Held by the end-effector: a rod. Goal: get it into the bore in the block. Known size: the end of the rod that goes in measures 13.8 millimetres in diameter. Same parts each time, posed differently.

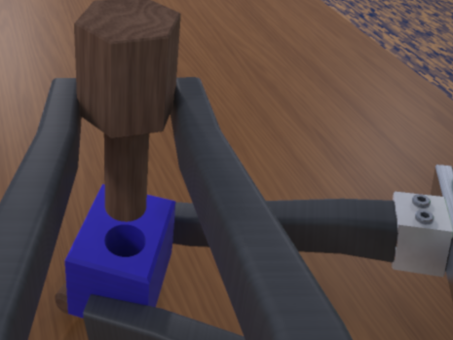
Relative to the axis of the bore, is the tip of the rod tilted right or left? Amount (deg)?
0 deg
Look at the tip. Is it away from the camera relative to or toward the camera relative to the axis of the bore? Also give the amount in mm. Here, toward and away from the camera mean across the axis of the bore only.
0 mm
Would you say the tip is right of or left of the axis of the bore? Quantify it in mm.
0 mm
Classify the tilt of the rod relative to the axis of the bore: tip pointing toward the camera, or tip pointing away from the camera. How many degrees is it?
0 deg
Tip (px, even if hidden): (125, 210)
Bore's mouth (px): (125, 240)

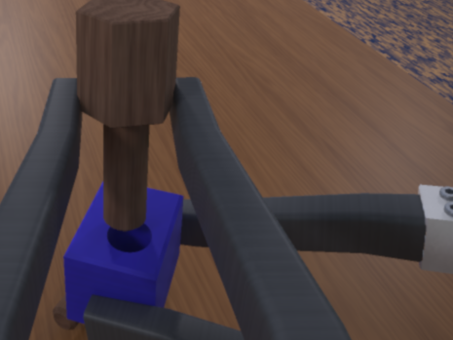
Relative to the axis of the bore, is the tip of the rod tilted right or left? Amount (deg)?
0 deg
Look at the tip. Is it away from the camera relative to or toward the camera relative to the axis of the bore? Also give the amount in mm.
Away, 4 mm
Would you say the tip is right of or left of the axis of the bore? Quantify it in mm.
Left, 2 mm
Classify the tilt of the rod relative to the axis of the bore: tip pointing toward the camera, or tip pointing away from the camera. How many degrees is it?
Toward, 6 deg
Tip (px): (124, 221)
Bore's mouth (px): (129, 235)

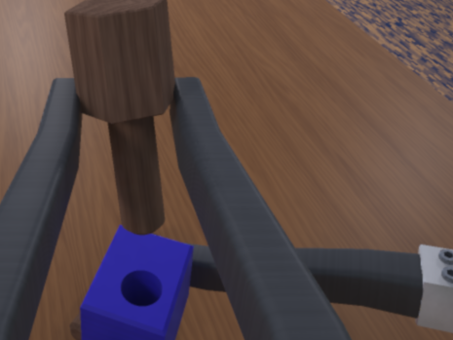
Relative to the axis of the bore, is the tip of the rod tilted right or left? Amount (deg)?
Right, 8 deg
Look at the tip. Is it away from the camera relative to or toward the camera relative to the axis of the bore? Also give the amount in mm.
0 mm
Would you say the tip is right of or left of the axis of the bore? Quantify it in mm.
0 mm
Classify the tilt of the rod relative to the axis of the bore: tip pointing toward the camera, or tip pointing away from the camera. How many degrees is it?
Toward, 14 deg
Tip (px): (143, 225)
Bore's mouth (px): (141, 287)

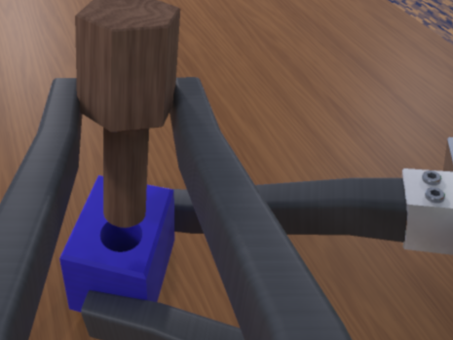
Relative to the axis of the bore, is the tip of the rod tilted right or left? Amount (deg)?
Left, 5 deg
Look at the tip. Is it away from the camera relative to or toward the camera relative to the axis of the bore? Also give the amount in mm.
0 mm
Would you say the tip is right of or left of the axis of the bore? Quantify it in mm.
Right, 2 mm
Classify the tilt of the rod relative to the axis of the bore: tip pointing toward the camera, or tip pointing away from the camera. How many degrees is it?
Toward, 8 deg
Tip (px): (124, 217)
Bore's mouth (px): (121, 234)

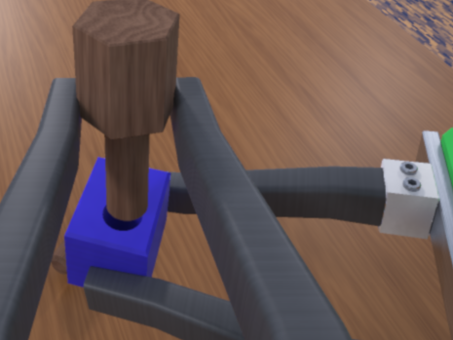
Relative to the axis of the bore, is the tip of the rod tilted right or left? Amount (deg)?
Right, 1 deg
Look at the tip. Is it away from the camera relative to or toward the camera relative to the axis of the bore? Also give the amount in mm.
Toward, 6 mm
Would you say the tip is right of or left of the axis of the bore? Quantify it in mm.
Right, 1 mm
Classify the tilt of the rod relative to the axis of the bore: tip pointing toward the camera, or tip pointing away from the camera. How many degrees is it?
Toward, 4 deg
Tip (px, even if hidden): (127, 208)
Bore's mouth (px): (122, 213)
